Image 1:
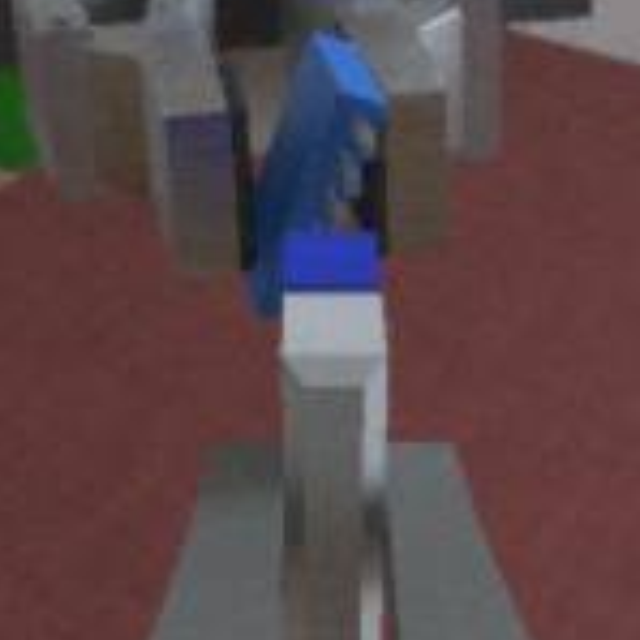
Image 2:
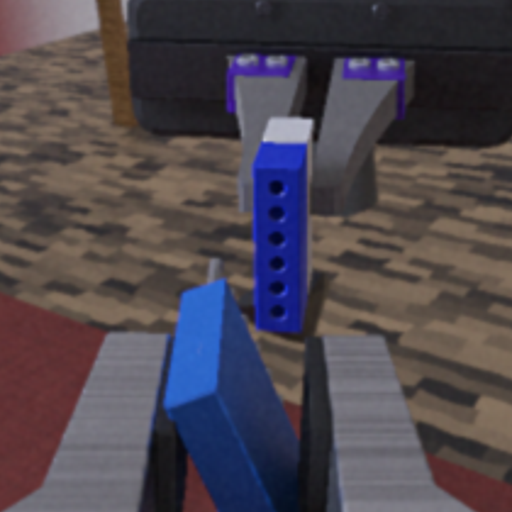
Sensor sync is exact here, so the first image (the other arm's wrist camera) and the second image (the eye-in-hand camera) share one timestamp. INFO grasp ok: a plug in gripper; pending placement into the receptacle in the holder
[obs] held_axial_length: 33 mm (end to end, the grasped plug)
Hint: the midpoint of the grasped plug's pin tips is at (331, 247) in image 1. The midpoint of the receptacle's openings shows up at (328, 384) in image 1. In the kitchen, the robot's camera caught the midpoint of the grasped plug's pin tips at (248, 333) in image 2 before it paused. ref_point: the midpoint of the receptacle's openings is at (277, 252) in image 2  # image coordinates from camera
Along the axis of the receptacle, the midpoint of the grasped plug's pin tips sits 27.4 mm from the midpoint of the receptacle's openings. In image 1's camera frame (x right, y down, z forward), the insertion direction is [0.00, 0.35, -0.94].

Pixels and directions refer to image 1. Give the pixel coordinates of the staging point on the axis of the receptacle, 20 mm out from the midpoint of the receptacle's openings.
(325, 290)
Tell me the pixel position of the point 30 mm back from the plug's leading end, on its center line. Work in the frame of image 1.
(295, 149)
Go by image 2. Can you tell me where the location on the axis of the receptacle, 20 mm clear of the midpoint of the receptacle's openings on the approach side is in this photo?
(261, 315)
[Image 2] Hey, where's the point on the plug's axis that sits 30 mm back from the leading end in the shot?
(243, 487)
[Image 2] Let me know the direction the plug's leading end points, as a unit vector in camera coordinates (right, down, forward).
[-0.06, -0.29, 0.96]
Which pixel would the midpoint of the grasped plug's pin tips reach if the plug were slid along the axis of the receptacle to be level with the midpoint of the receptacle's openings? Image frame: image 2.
(272, 243)
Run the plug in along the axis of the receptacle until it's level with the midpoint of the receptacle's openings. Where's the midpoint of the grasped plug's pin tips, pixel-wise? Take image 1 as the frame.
(337, 368)
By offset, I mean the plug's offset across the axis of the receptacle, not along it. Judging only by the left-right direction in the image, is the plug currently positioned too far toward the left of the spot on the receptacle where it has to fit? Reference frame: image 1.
No
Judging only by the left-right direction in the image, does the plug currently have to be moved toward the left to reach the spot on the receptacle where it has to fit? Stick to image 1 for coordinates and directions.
Yes
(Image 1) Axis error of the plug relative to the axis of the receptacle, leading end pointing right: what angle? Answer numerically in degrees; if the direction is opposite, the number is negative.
8
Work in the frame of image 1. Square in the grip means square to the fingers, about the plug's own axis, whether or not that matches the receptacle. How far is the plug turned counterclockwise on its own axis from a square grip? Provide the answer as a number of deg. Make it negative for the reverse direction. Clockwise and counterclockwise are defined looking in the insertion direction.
23
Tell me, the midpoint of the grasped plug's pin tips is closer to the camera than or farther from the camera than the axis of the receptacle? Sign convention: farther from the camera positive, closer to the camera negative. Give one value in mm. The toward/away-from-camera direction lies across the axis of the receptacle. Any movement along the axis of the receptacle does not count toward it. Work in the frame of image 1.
-1.7
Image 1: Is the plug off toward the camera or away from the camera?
toward the camera
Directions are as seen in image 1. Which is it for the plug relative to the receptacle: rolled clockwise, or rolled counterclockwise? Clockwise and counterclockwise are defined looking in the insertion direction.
Counterclockwise
